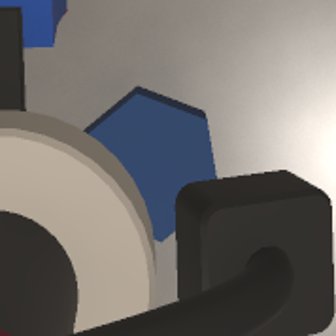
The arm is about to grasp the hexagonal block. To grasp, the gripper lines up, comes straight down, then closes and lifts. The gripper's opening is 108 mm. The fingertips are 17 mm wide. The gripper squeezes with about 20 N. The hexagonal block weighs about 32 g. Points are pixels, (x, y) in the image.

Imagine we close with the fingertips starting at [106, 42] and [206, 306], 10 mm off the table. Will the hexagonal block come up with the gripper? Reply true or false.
true
